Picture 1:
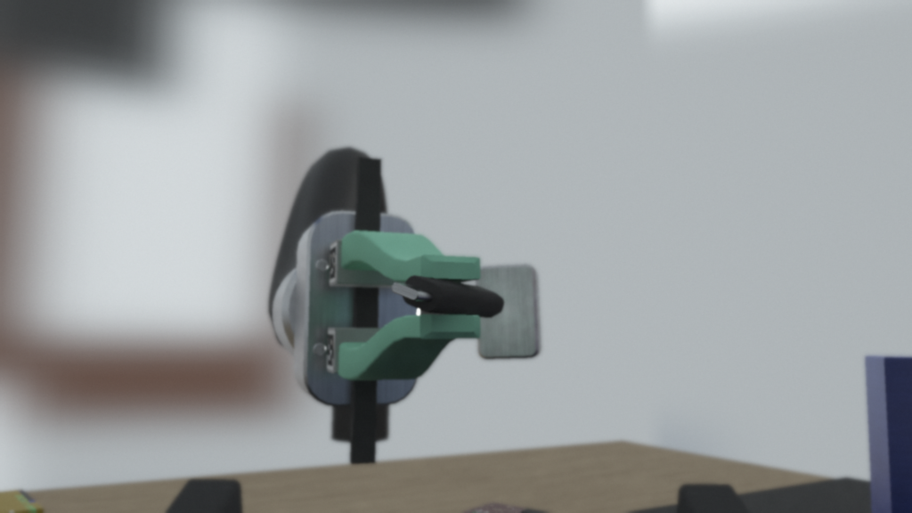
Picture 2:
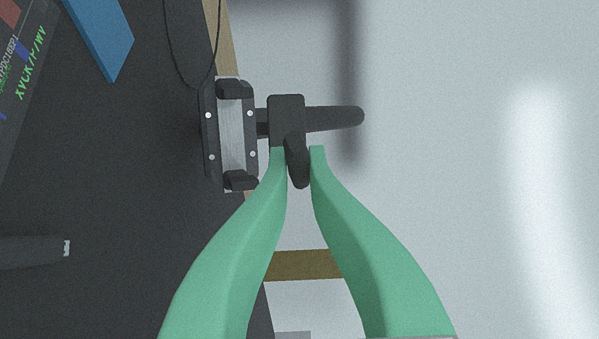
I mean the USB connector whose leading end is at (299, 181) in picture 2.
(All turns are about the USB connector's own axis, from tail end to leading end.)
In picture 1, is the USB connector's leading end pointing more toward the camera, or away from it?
Toward
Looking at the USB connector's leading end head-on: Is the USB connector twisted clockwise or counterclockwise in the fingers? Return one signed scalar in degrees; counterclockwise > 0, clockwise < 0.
-19
